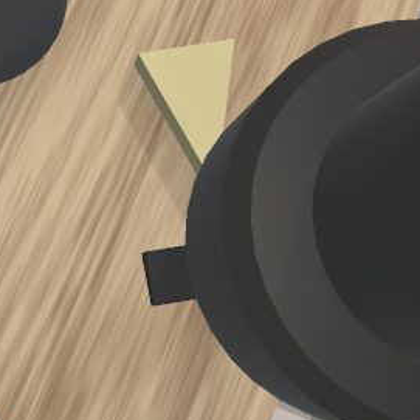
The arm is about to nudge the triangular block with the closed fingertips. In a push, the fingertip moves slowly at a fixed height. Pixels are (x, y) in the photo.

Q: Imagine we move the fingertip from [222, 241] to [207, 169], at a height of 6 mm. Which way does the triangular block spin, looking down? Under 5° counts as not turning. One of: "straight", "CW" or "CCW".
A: straight

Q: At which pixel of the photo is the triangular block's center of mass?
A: [192, 97]

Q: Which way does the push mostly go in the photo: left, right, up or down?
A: up
